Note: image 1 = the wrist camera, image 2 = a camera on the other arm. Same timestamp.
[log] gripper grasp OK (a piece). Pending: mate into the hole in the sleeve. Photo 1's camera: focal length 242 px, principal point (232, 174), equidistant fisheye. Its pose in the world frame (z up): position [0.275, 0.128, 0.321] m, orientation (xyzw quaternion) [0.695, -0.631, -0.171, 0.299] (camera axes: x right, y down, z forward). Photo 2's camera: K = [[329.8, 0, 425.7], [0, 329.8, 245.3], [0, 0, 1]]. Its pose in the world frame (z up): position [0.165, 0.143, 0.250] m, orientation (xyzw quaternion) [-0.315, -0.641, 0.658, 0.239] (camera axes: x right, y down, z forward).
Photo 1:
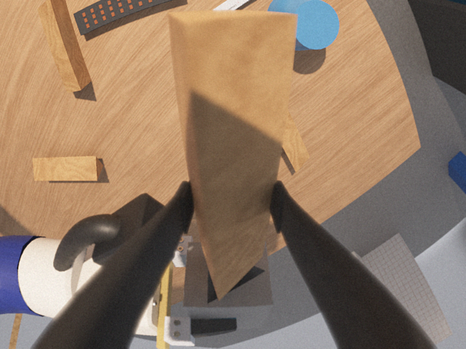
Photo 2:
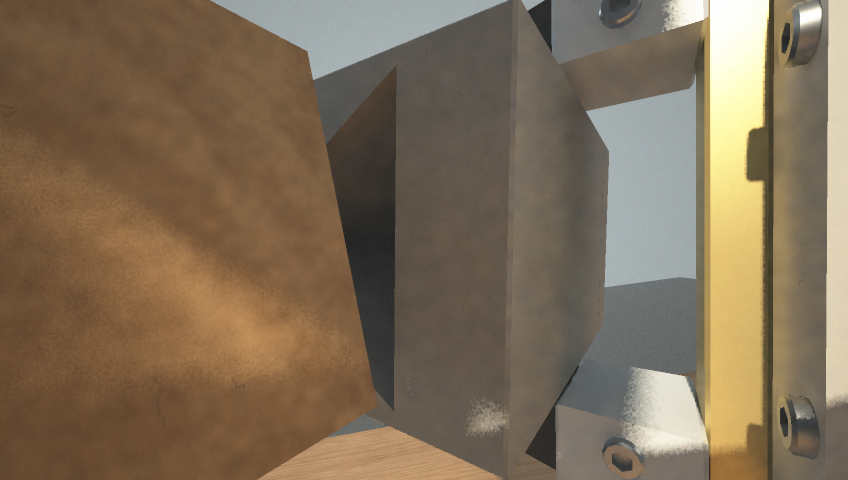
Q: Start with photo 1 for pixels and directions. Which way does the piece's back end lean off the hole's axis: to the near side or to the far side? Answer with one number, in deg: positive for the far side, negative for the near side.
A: 0
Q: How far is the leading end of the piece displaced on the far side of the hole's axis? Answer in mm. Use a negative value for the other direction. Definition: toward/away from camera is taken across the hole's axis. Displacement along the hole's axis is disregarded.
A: 0
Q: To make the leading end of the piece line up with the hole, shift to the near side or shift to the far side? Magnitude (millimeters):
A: 0 mm
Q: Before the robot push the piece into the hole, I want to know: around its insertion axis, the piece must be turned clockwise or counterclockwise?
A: Clockwise
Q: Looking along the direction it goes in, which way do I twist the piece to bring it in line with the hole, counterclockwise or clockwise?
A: Twist it 16° clockwise.
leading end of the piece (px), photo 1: (227, 267)
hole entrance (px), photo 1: (227, 272)
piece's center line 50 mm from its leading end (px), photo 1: (225, 217)
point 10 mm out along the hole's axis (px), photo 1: (226, 265)
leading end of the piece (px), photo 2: (282, 243)
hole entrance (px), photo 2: (329, 239)
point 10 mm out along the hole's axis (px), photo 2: (259, 240)
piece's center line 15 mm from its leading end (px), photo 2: (120, 247)
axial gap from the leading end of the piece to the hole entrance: 7 mm
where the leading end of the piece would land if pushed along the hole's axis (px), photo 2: (328, 242)
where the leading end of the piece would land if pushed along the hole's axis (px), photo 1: (227, 271)
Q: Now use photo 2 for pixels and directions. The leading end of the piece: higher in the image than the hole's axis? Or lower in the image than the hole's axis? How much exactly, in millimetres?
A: 0 mm
